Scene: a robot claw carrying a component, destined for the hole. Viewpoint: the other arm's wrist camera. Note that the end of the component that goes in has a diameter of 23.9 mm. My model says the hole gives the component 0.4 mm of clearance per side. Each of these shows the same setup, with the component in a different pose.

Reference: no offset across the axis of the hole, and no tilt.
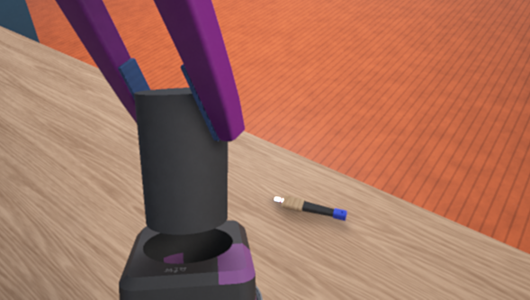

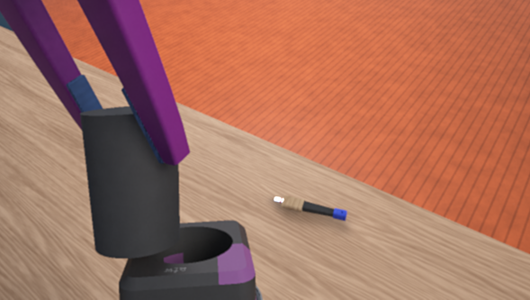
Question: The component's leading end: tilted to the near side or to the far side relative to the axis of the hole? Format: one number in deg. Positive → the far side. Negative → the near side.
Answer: -1
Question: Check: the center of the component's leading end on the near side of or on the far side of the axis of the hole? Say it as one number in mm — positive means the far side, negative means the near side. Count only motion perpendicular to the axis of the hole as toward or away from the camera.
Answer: -0.9
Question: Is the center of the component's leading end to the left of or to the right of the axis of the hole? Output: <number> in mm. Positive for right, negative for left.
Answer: -13.4

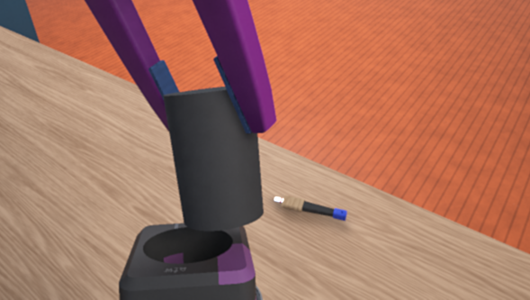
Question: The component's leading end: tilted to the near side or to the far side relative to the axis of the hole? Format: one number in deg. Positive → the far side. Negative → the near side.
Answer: -2
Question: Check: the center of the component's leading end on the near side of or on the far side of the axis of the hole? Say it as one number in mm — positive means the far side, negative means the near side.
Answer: 0.6
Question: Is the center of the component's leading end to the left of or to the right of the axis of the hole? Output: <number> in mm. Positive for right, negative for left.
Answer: 10.1

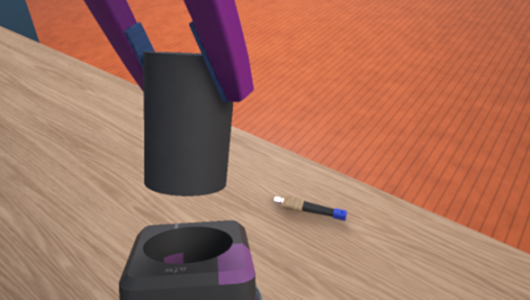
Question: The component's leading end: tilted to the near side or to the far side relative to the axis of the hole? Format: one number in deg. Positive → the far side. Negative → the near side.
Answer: 2
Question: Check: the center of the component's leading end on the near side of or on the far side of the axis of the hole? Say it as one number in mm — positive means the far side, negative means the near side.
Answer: 0.0
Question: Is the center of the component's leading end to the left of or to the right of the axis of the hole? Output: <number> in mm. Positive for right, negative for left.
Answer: 0.0

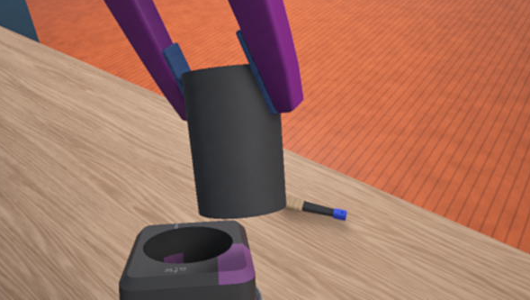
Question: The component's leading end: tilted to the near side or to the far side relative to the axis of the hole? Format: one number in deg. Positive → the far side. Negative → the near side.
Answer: -8
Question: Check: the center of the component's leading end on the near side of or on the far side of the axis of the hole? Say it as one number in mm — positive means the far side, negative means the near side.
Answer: -10.2
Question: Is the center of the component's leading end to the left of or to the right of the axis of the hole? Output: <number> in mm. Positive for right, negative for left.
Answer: 14.8

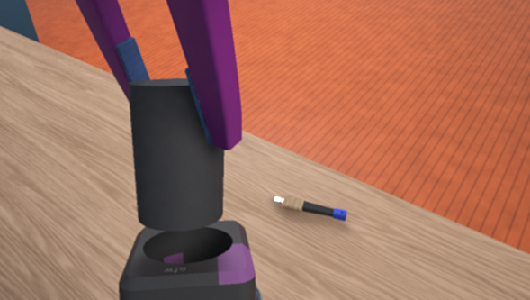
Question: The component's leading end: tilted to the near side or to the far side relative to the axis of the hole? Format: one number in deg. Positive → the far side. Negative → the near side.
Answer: 1
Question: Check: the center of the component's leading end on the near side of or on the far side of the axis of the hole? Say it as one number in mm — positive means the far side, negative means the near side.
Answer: -4.0
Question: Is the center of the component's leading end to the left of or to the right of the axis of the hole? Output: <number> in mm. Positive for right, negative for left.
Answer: -1.6

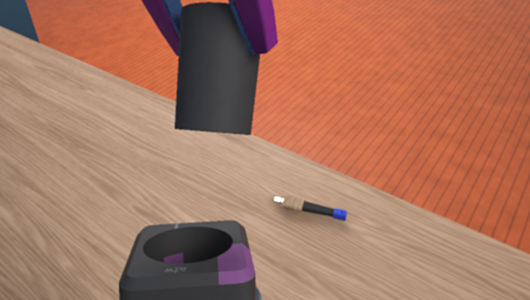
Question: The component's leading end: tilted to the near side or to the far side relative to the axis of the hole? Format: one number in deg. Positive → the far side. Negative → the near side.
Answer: -9
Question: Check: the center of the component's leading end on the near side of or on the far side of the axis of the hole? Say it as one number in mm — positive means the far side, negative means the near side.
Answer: 8.0
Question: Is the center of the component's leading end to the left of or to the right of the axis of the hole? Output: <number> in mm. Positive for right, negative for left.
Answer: 8.3
